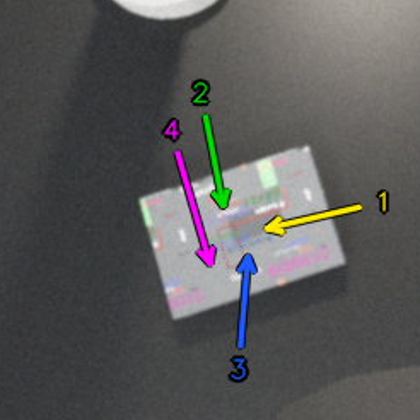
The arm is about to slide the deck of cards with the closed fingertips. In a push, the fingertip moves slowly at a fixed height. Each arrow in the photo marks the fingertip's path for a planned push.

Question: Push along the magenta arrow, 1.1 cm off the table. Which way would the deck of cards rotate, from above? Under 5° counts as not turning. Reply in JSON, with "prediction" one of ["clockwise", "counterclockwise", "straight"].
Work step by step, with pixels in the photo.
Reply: The push goes from (177, 153) to (209, 263).
In the photo, it goes mostly down.
The center of mass is at (245, 231).
The push's line passes left of the center of mass.
Pushing down, left of the center of mass, turns it counterclockwise.
Answer: {"prediction": "counterclockwise"}
